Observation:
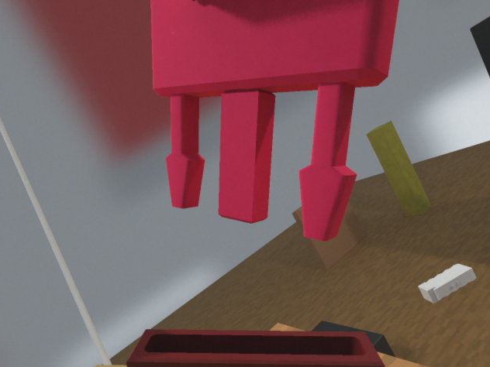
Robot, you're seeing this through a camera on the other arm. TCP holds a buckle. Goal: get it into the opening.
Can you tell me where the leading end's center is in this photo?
(242, 218)
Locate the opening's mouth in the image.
(253, 344)
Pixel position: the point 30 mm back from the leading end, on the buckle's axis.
(251, 23)
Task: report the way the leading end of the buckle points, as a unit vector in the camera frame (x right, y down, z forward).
[-0.04, 0.96, 0.26]
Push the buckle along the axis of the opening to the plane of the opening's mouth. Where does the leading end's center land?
(243, 329)
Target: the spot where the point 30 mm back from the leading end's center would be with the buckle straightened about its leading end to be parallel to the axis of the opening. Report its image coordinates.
(241, 23)
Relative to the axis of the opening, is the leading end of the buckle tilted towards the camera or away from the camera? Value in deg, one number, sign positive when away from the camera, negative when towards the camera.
0.6
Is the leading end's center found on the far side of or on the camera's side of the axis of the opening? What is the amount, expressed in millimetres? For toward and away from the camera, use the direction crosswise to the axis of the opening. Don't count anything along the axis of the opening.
Far side, 4.8 mm
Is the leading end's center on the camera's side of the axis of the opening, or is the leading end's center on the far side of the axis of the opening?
Far side
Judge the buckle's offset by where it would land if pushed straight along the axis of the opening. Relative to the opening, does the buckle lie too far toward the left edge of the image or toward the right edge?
It lies too far toward the left edge.
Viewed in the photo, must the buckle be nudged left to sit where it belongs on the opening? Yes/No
No
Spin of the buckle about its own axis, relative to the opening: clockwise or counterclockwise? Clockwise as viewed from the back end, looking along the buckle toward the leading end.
Clockwise
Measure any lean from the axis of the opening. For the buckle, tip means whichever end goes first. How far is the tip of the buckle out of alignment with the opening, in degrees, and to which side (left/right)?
3.0 degrees, left
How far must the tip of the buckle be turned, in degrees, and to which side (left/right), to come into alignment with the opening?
3.0 degrees, right
